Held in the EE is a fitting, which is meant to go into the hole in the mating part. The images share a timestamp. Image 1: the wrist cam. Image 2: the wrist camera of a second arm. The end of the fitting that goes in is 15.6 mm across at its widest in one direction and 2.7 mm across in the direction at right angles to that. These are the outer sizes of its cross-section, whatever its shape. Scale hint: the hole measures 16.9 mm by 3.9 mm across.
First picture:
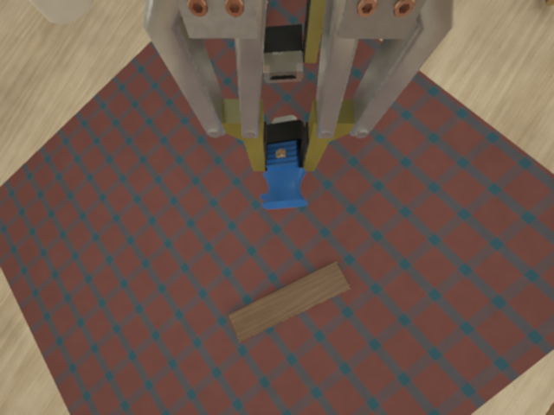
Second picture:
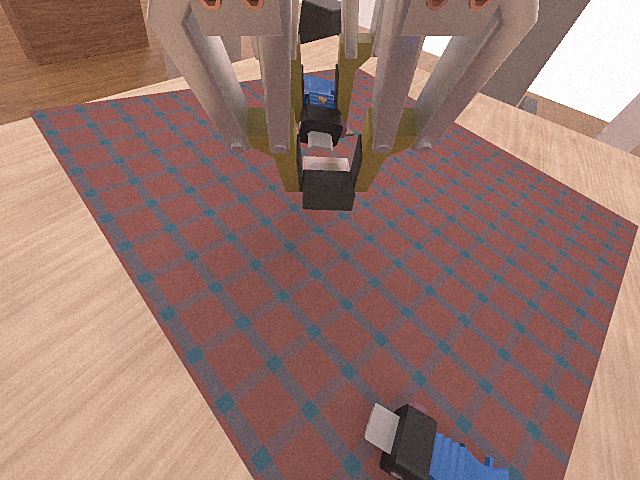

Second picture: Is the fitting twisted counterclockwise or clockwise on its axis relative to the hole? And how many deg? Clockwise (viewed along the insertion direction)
9° counterclockwise
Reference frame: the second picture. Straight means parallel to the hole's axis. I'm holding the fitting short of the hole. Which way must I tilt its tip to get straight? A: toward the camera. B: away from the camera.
A
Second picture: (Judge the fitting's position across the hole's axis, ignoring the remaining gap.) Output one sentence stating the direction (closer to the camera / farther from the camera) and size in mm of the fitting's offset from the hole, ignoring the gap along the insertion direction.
The fitting is 3 mm farther from the camera.
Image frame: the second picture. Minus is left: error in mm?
-1 mm
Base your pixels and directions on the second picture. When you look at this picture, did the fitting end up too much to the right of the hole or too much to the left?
left
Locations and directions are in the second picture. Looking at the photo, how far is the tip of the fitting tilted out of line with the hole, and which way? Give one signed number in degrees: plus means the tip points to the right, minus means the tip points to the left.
-2°
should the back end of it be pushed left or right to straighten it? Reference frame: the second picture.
left
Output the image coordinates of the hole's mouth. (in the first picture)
[283, 77]
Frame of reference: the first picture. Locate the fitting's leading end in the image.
[283, 117]
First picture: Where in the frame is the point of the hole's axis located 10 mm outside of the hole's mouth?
[283, 92]
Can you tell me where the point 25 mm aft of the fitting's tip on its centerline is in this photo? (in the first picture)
[284, 151]
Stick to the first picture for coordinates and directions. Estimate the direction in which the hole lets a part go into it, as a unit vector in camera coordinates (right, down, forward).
[0.00, -0.99, 0.11]
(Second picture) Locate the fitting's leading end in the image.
[321, 148]
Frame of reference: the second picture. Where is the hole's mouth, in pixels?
[324, 165]
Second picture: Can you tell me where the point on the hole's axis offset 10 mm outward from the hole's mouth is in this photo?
[323, 156]
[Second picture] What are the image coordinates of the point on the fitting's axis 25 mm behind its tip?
[319, 119]
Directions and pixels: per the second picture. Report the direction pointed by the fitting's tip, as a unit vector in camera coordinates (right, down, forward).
[0.03, 0.90, -0.44]
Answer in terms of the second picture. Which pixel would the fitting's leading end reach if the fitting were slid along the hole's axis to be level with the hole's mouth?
[323, 171]
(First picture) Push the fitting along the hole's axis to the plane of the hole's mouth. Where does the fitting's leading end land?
[283, 80]
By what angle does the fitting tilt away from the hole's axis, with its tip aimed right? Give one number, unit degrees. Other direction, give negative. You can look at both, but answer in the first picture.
0
